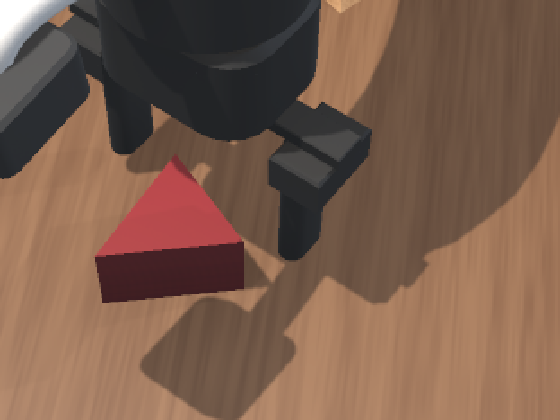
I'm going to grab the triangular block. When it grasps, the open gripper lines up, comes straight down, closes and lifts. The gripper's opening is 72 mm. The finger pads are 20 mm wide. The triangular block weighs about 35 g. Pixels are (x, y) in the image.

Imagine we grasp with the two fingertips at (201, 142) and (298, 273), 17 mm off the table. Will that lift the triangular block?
No.
